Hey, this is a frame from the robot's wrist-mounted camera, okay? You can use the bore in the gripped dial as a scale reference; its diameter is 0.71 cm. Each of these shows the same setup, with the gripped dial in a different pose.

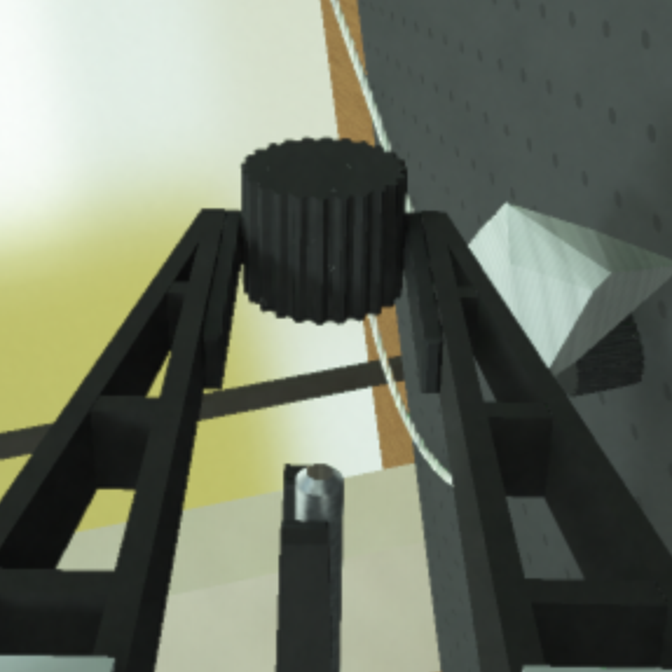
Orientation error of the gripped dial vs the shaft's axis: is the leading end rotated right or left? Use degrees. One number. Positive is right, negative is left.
0.0
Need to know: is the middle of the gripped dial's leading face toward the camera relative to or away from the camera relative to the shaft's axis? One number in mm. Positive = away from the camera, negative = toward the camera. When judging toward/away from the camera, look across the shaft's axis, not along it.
0.0
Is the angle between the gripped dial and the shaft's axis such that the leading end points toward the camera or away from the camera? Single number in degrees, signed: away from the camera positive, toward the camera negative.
0.0

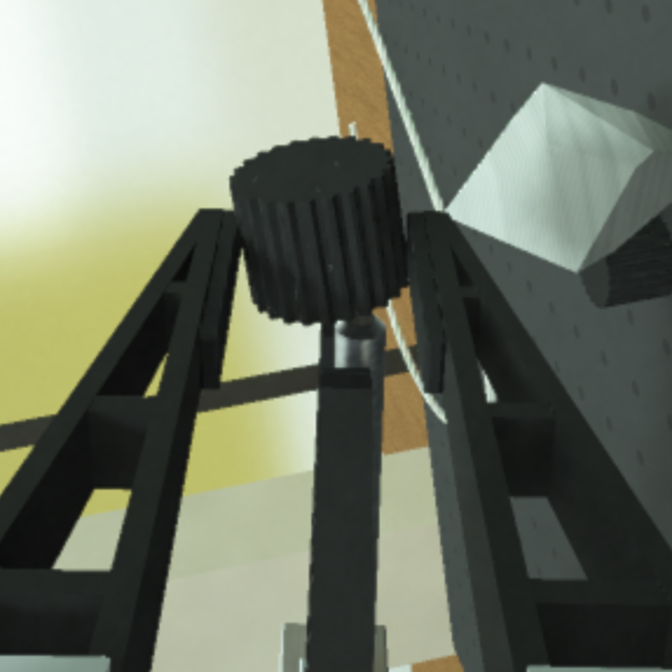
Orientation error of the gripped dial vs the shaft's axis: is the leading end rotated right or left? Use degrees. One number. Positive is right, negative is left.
9.1
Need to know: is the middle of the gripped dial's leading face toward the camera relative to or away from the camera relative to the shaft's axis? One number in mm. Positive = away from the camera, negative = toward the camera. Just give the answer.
-0.8
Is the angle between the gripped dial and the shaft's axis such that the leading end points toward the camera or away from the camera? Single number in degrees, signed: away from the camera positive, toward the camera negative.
0.8

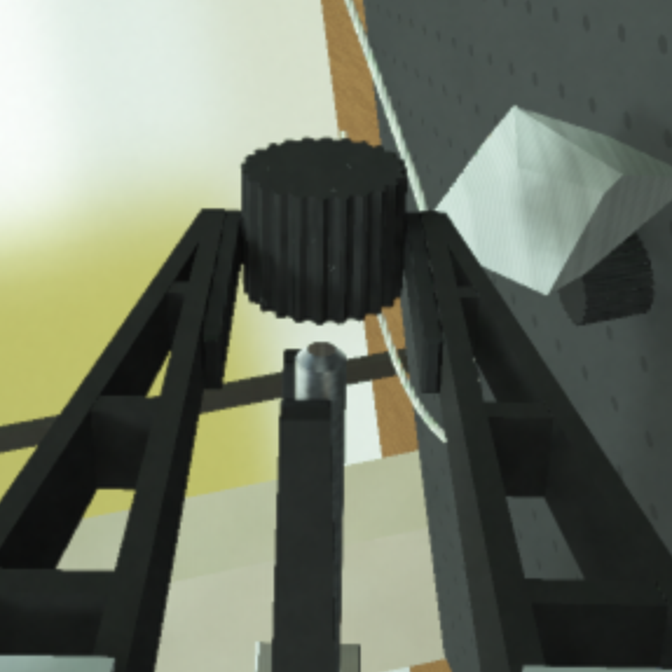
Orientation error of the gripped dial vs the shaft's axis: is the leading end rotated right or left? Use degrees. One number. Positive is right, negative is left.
0.0
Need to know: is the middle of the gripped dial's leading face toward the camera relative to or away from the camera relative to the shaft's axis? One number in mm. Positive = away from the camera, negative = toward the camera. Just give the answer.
0.0
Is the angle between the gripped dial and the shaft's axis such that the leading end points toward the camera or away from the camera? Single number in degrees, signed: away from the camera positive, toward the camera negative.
0.0

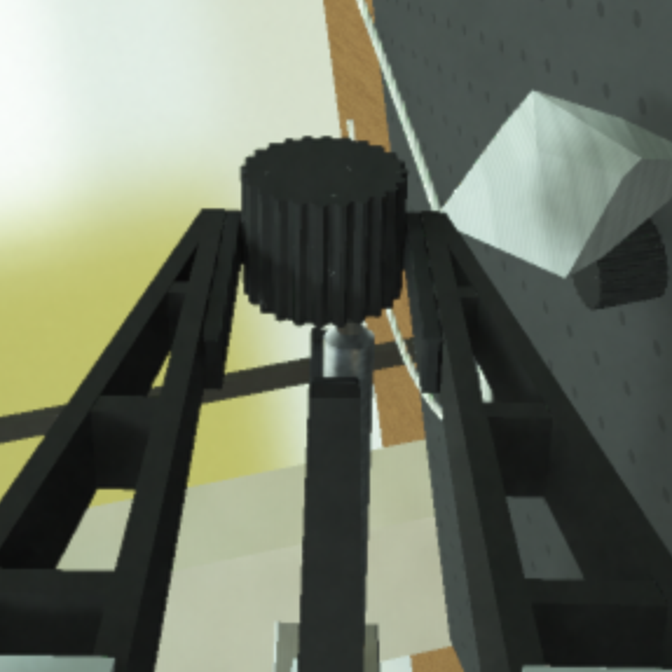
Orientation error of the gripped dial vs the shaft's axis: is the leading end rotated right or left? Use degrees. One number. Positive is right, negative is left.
-0.1
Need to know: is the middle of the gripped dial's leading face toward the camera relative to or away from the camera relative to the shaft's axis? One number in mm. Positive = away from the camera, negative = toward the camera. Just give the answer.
-2.3
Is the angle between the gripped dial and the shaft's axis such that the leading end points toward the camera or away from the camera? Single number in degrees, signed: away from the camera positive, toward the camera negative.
2.5

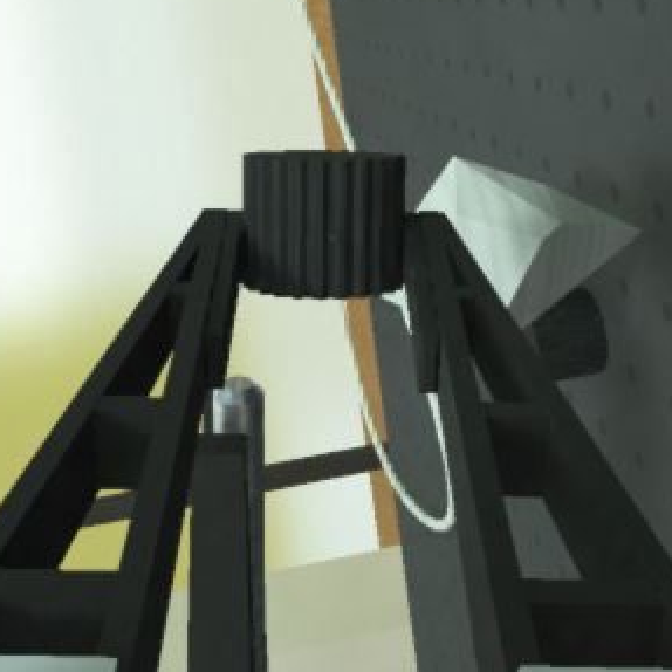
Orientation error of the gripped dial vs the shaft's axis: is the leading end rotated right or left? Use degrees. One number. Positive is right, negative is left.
-0.4
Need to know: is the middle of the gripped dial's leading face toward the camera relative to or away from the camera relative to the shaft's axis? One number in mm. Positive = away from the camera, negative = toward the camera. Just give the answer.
-0.5
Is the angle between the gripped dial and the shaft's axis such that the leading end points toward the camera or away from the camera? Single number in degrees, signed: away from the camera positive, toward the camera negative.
-13.3

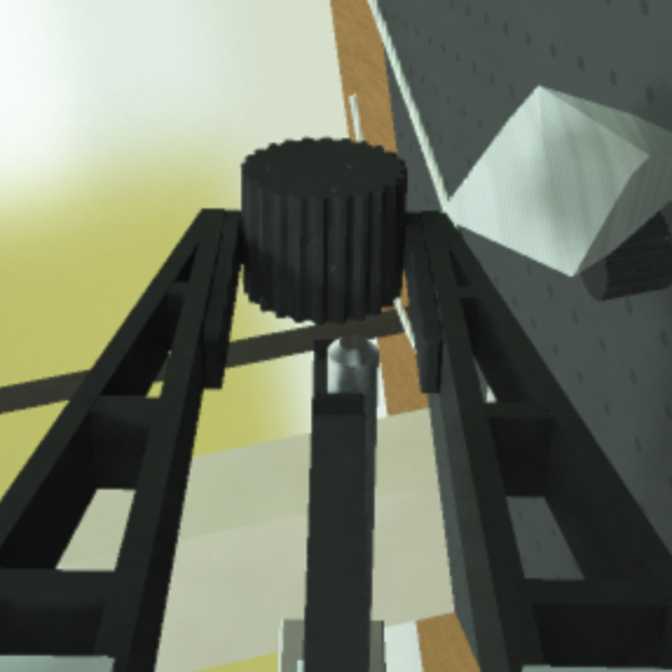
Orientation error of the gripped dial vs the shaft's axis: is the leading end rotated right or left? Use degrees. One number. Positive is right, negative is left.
-0.3
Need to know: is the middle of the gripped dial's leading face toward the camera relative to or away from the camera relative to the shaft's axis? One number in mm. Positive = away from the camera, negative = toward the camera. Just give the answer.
0.9
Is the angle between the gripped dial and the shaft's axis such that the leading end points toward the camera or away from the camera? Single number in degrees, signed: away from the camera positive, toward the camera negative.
-2.2

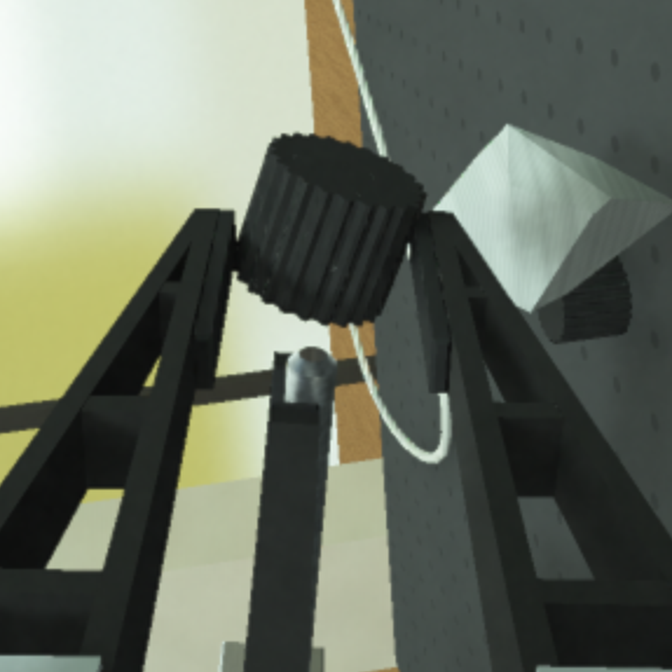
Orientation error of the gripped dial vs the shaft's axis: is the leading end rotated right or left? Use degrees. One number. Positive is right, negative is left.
-14.0
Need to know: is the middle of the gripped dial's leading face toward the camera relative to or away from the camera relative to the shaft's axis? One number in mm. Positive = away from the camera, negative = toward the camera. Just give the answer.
-1.6
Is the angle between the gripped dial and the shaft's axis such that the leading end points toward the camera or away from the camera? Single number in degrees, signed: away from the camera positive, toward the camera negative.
-1.3

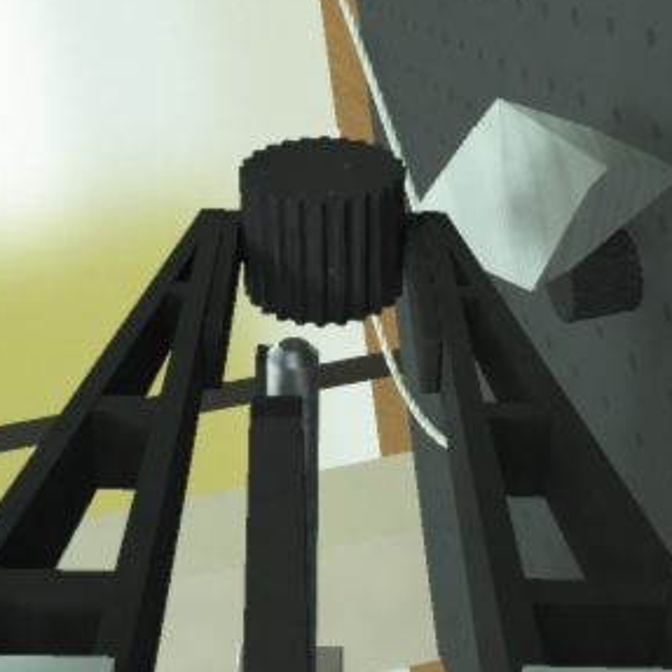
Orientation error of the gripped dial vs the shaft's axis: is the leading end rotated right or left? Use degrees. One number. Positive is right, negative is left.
1.5
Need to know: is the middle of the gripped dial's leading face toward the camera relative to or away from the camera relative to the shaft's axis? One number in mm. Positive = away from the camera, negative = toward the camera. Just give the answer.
3.5
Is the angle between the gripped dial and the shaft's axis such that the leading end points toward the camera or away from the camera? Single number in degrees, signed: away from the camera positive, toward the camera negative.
1.8
